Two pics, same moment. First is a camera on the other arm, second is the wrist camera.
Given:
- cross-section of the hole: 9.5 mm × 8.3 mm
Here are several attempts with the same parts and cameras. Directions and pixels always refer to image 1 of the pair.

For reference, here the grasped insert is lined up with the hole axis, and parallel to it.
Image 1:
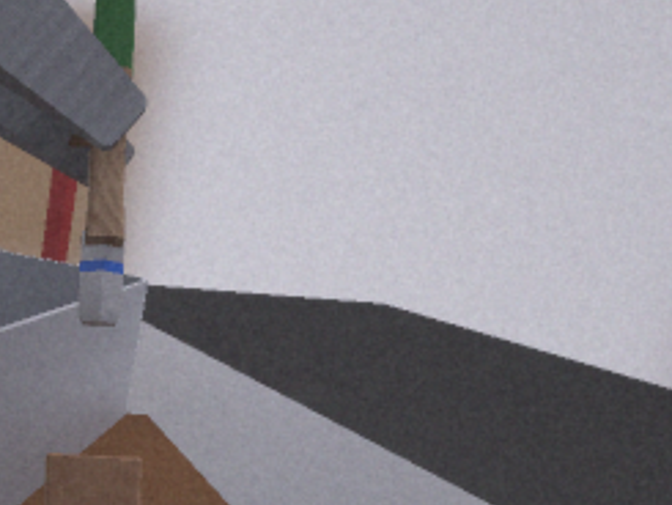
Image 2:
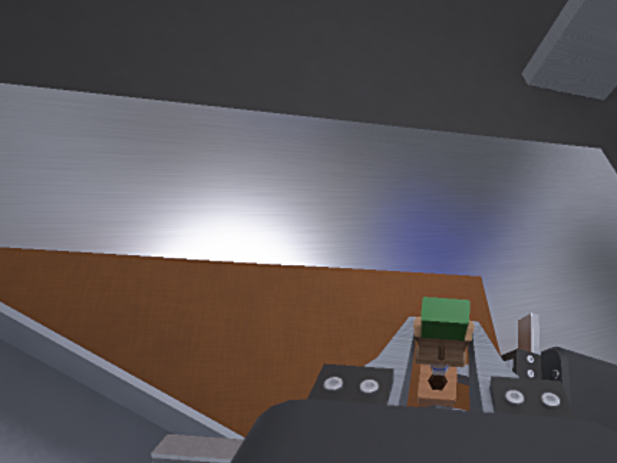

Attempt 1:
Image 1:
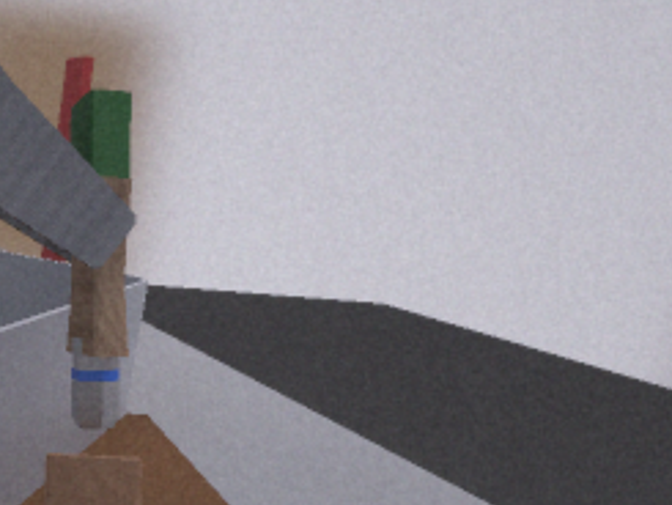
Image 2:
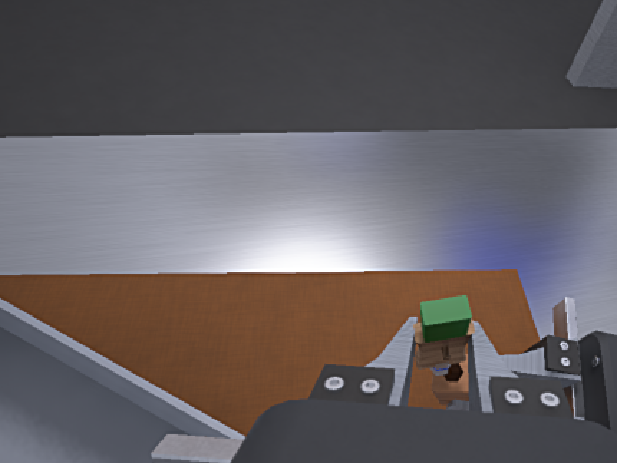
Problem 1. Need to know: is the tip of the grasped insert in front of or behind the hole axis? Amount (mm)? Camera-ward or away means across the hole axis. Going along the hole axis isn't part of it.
Behind, 5 mm

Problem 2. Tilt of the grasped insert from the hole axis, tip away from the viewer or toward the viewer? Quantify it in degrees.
Away, 11°

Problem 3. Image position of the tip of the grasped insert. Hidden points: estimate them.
[94, 426]
